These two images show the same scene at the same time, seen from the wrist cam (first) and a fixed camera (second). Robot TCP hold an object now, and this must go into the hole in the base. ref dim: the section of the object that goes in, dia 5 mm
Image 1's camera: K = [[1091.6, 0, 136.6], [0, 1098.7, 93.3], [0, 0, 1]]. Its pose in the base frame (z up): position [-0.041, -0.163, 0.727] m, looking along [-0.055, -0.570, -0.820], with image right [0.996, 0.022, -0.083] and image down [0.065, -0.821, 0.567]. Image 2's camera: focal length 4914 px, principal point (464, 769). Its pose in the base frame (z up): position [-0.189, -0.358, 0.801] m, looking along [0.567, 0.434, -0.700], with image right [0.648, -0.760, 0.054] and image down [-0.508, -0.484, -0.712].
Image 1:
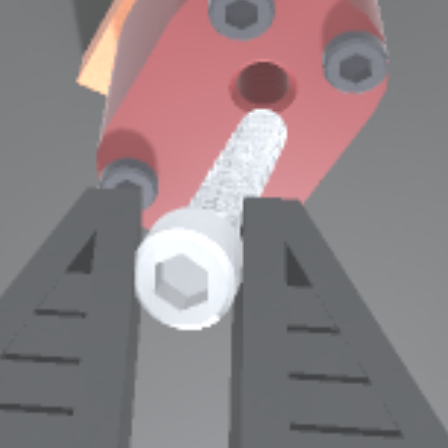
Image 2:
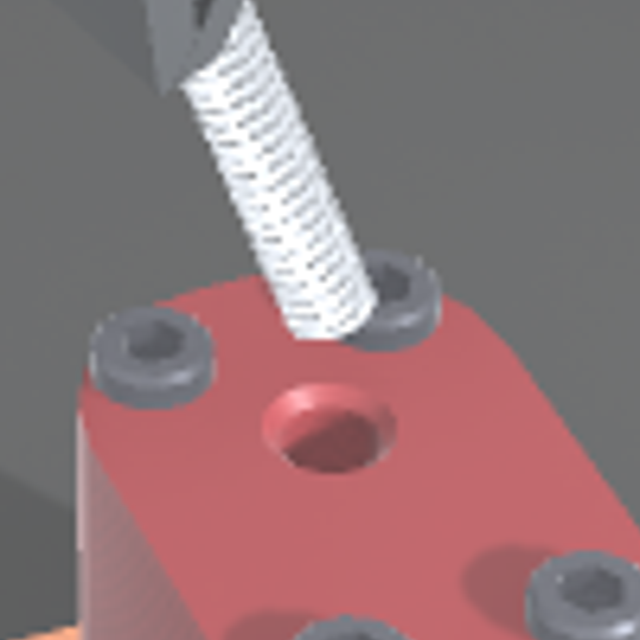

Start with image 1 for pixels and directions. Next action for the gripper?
Tilt the object's rear end 10 degrees to the right and 19 degrees further from the camera, pivoting on its tip. Then guide it straight in.
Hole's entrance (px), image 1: (263, 88)
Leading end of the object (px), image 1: (263, 131)
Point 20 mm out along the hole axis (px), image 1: (265, 210)
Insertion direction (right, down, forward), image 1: [0.08, -0.57, 0.82]
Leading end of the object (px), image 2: (332, 313)
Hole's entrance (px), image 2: (330, 428)
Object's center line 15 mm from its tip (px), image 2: (235, 86)
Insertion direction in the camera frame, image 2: [-0.05, 0.71, 0.70]
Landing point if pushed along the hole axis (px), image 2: (327, 427)
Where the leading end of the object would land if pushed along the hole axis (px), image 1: (262, 87)
